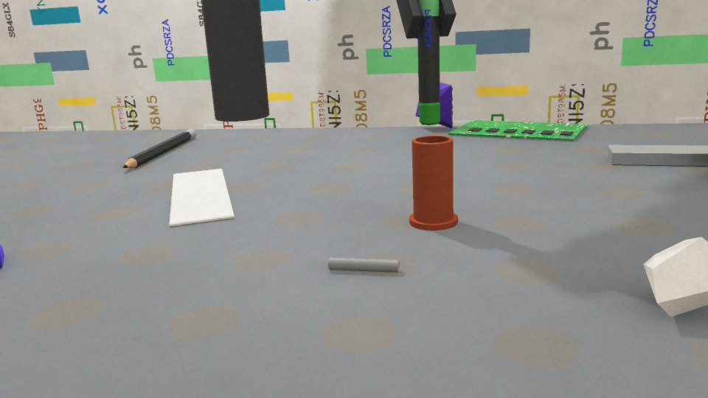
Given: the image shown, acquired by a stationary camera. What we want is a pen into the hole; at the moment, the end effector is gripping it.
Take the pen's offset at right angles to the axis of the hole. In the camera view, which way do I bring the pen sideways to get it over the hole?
To the right
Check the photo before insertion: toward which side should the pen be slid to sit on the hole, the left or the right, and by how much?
The right, 1.1 mm
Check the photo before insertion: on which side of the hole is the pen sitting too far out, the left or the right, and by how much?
The left, 1.1 mm
